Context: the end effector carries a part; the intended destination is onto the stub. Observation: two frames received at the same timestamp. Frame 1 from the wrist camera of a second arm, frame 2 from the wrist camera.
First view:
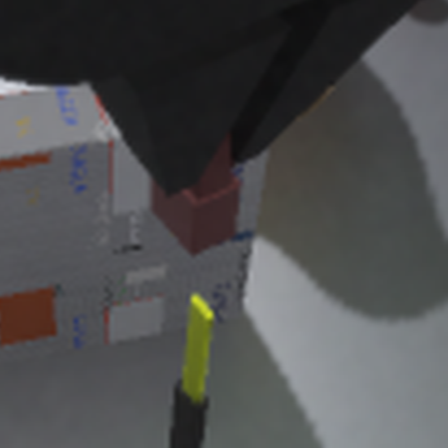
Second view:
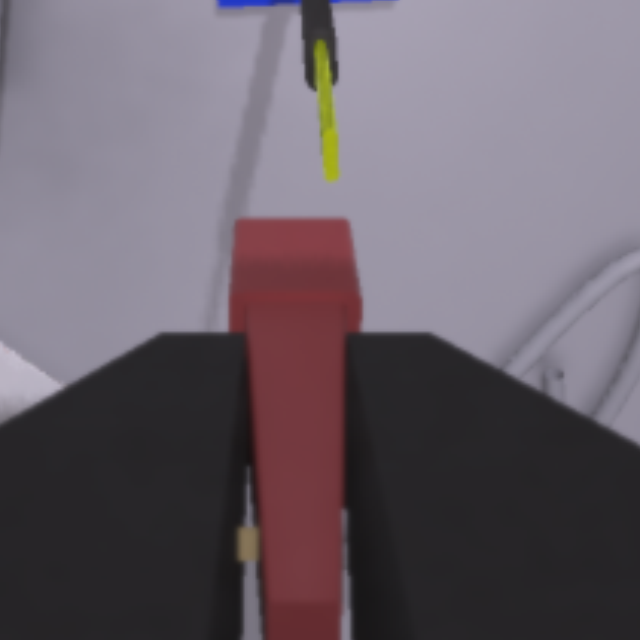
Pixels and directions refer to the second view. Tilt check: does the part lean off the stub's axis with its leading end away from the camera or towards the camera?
Away
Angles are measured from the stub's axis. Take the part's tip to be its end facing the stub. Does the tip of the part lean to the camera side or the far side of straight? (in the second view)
It leans to the far side, by 3°.
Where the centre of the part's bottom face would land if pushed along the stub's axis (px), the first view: [182, 316]
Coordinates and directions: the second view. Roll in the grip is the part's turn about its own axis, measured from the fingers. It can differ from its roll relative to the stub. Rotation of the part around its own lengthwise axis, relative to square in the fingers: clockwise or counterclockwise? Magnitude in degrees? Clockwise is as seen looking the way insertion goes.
0°
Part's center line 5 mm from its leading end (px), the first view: [193, 200]
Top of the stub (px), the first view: [202, 306]
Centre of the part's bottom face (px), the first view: [192, 222]
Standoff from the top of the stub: 25.2 mm
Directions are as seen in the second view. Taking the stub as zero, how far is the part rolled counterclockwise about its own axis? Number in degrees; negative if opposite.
-3
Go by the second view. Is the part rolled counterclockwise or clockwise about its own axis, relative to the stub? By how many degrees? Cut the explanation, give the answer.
Clockwise, 3°
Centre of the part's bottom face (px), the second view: [292, 293]
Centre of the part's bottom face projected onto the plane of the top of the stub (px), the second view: [289, 156]
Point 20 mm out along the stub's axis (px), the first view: [211, 233]
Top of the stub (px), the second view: [331, 156]
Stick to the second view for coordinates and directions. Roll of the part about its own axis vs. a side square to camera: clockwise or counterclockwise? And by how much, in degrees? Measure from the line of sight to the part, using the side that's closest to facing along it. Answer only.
Clockwise, 2°
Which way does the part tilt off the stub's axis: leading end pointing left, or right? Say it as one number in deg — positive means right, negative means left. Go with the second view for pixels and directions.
0
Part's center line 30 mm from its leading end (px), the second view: [301, 585]
